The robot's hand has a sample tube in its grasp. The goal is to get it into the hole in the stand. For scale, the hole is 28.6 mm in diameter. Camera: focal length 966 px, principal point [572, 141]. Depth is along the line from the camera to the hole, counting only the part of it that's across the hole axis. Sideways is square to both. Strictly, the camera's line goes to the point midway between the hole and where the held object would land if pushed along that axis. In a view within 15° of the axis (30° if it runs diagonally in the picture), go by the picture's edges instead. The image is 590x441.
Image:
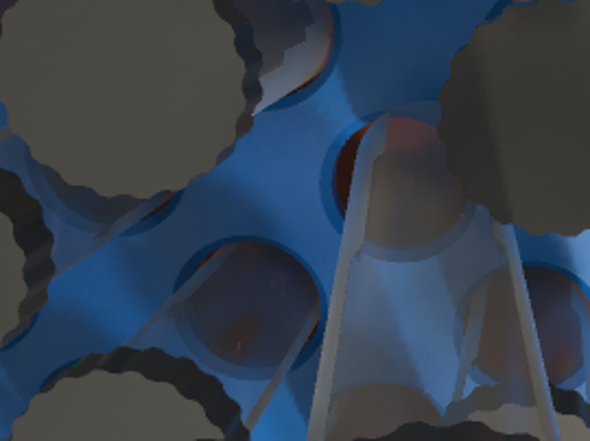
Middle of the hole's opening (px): [399, 187]
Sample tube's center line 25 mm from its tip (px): [428, 218]
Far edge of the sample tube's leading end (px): [398, 217]
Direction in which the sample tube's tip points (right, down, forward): [-0.15, -0.33, 0.93]
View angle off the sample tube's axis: 21 degrees
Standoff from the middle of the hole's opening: 12.5 mm
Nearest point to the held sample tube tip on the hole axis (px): [389, 204]
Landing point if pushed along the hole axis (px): [435, 151]
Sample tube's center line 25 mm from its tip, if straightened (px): [408, 202]
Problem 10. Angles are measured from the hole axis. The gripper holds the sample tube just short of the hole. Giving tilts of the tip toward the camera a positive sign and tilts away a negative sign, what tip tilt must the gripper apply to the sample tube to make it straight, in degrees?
-2°
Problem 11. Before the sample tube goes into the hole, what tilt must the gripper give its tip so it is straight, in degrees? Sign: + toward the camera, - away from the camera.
-2°
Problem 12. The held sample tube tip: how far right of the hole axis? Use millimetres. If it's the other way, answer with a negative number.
2.8
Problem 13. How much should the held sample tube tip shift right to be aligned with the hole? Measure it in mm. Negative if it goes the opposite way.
-2.8
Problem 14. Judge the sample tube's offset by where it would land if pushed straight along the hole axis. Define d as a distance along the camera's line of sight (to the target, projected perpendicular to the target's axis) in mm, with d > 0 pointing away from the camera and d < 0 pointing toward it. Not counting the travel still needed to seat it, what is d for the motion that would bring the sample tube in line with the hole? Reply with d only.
10.3
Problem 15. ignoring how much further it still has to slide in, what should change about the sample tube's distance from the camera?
make it farther
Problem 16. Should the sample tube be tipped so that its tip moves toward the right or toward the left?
Its tip should move toward the right.
